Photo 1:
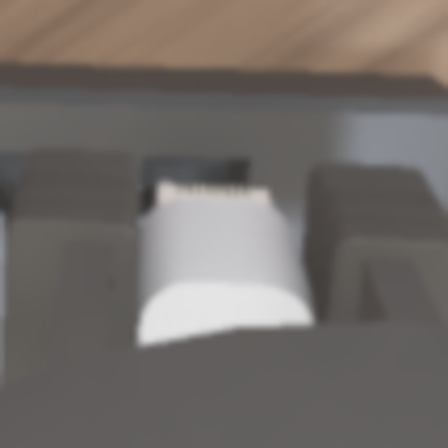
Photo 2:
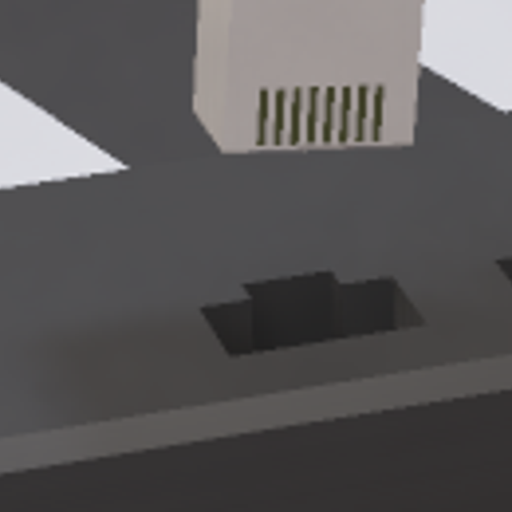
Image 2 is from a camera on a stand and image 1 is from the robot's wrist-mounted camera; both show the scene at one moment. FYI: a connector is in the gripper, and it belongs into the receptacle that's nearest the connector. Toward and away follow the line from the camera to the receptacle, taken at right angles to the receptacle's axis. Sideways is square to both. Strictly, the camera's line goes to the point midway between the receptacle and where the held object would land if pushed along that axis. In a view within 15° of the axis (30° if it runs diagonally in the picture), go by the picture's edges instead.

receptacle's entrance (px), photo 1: (195, 188)
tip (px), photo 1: (210, 216)
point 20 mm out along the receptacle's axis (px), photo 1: (221, 235)
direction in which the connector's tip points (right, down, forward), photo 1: [0.10, -0.26, 0.96]
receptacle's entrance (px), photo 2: (312, 316)
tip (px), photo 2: (302, 130)
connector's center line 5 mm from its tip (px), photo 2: (307, 49)
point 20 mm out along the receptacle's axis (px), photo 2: (297, 1)
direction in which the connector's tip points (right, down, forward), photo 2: [-0.08, 0.85, 0.52]
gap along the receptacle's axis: 12 mm
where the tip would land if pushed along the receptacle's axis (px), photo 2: (311, 315)
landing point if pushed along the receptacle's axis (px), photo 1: (195, 189)

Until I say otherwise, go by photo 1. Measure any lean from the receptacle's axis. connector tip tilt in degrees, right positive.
6

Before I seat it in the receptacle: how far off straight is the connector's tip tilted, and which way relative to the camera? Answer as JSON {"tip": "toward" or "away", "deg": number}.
{"tip": "away", "deg": 3}

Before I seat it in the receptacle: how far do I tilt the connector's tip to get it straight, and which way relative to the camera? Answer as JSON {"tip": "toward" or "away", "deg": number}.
{"tip": "toward", "deg": 3}
